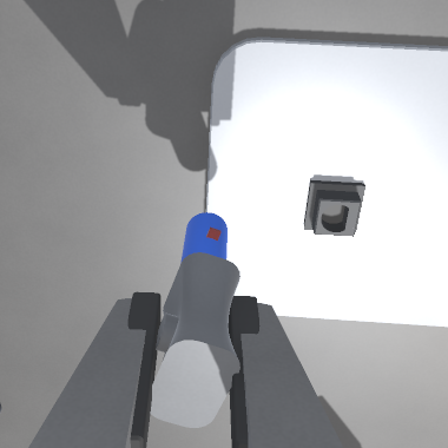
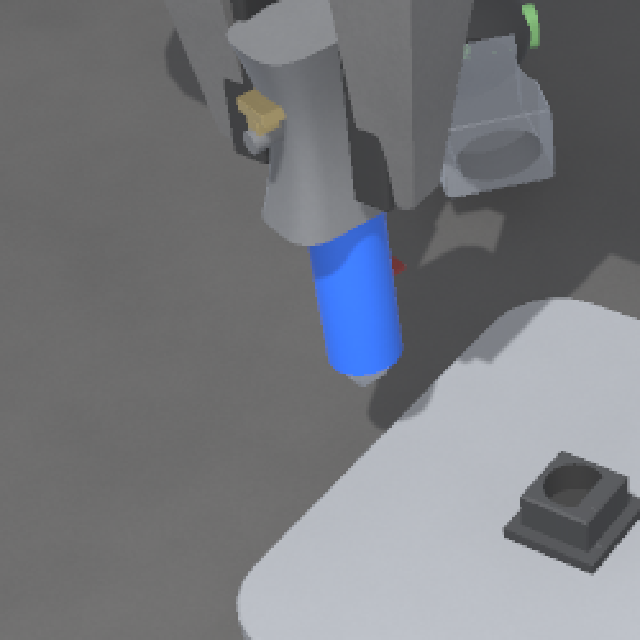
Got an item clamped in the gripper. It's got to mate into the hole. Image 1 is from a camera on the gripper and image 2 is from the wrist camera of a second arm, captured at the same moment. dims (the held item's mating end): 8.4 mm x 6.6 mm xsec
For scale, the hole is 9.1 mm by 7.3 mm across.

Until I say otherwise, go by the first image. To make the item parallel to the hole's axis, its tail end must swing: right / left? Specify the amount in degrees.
0°
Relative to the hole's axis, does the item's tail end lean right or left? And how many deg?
0°
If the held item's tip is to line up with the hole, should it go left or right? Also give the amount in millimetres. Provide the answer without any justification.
36.0 mm right
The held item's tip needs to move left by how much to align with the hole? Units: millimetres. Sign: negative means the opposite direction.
-36.0
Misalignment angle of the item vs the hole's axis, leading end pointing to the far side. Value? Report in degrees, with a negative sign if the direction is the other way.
0
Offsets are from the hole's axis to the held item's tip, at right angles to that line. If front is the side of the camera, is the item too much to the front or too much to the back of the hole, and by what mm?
Too much to the front, 6.7 mm.
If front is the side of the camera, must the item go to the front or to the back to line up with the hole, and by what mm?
To the back, 6.7 mm.
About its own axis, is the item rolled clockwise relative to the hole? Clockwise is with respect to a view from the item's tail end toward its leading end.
Yes
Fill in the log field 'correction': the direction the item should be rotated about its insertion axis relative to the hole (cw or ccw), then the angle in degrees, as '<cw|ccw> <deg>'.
ccw 17
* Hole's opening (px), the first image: (337, 218)
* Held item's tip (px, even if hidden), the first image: (207, 221)
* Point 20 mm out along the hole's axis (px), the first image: (349, 257)
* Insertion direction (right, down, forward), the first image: [0.06, -0.50, 0.86]
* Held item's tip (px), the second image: (369, 376)
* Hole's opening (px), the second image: (573, 485)
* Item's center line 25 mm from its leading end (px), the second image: (348, 243)
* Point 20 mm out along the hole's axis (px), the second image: (568, 381)
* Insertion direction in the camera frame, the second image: [0.07, 0.66, 0.75]
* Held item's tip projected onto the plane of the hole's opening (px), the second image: (373, 405)
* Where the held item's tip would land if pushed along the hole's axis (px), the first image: (208, 211)
